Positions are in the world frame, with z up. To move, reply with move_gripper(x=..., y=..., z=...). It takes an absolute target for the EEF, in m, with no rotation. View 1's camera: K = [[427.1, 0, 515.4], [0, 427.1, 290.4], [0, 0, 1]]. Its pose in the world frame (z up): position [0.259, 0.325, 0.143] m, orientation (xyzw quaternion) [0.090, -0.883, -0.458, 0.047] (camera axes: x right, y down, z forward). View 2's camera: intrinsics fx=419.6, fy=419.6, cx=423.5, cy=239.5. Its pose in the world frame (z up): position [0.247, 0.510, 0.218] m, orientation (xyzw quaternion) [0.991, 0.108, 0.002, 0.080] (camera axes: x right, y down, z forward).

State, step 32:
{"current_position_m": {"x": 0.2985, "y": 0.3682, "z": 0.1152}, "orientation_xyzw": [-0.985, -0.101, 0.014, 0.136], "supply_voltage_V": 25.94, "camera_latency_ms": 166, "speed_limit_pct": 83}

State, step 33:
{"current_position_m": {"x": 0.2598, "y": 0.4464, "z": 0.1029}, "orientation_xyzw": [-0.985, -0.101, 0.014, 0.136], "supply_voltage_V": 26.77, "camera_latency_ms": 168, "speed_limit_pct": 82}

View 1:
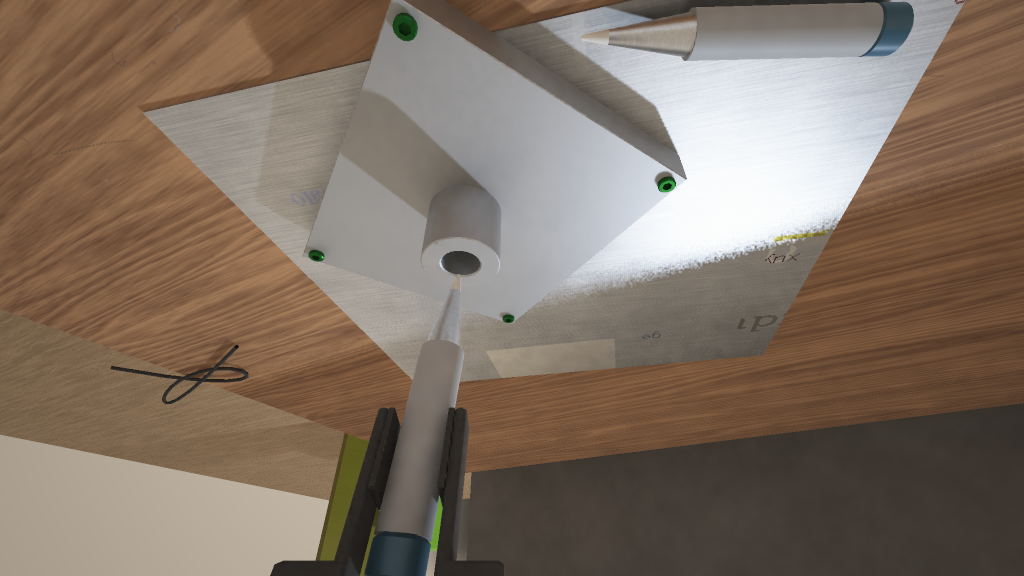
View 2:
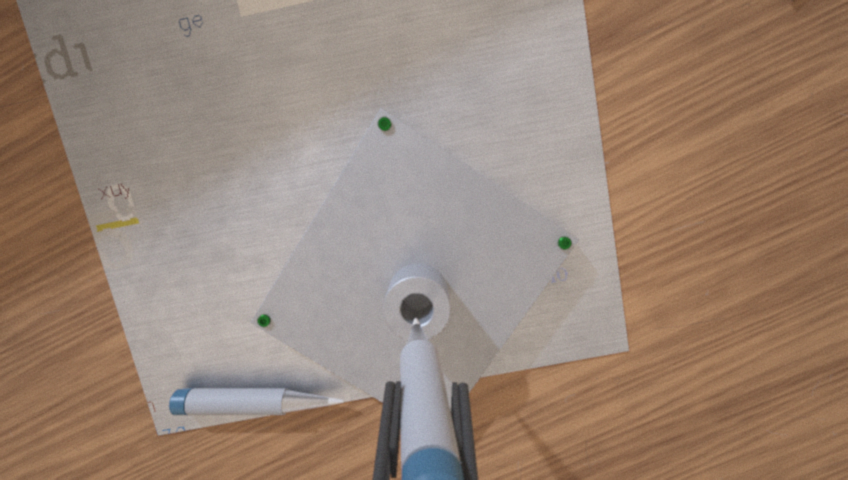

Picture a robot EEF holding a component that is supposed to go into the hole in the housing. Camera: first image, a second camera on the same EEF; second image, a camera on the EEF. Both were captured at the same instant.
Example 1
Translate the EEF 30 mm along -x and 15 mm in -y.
move_gripper(x=0.2298, y=0.4314, z=0.1029)

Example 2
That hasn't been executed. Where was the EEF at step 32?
{"x": 0.2985, "y": 0.3682, "z": 0.1152}

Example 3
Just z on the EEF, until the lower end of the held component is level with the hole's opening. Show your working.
Now at {"x": 0.2598, "y": 0.4464, "z": 0.1029}
Move by {"x": 0.0000, "y": 0.0000, "z": -0.0068}
x: 0.2598 + 0.0000 = 0.2598
y: 0.4464 + 0.0000 = 0.4464
z: 0.1029 - 0.0068 = 0.0961
Answer: move_gripper(x=0.2598, y=0.4464, z=0.0961)
